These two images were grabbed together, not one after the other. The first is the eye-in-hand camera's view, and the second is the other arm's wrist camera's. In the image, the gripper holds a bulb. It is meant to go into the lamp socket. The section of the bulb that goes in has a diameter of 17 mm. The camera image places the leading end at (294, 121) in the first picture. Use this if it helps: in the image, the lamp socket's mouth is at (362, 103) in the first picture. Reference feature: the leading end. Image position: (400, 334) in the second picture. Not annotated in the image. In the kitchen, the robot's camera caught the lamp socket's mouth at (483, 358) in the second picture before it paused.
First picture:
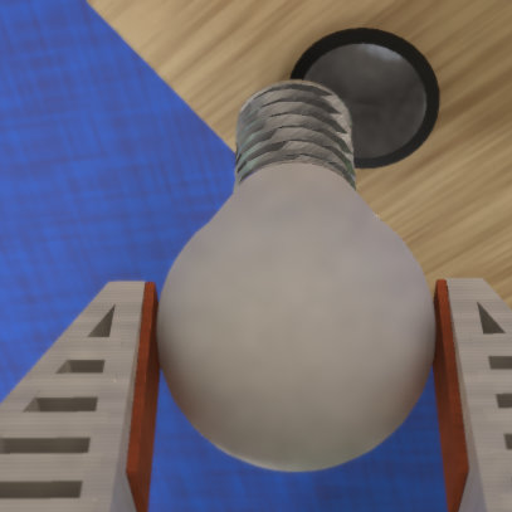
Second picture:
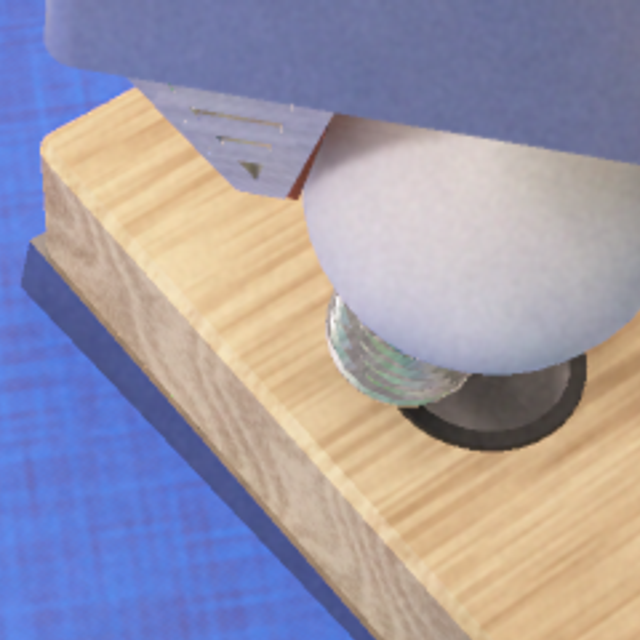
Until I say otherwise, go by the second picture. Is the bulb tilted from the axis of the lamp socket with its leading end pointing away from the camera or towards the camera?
away
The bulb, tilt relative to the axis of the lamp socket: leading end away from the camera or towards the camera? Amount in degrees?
away, 12°
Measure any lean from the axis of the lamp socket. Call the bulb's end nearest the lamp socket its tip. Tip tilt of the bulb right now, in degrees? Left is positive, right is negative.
+9°
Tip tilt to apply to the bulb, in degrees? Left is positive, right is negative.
-9°
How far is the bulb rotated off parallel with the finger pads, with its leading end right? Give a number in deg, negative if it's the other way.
0
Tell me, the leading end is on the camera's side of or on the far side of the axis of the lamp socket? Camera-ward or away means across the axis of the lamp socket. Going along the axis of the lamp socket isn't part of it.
camera's side
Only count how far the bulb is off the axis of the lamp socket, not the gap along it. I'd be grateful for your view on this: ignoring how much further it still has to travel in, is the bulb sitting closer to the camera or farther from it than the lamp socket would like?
closer
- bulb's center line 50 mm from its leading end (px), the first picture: (296, 418)
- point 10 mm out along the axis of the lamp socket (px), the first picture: (357, 137)
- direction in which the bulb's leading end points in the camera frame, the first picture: [0.00, -0.79, 0.62]
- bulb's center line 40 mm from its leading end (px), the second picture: (504, 165)
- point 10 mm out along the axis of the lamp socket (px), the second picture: (498, 302)
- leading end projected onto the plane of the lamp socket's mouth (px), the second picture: (395, 360)
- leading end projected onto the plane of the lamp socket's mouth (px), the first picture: (297, 106)
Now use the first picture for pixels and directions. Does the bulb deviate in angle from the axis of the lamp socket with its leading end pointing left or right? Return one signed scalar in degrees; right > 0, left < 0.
-9
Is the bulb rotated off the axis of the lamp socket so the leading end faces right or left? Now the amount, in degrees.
left, 9°
